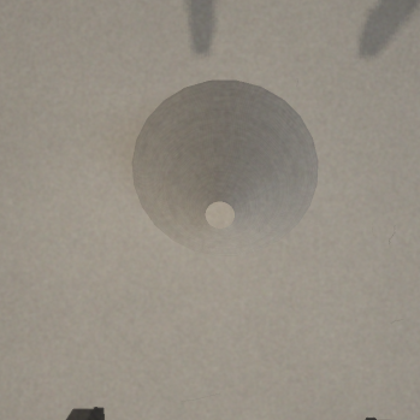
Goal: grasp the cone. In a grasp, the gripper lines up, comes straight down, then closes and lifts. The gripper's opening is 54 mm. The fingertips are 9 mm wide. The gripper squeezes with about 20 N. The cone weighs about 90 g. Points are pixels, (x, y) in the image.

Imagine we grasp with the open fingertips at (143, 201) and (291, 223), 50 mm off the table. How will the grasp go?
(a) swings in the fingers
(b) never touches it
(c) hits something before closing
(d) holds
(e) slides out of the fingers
b
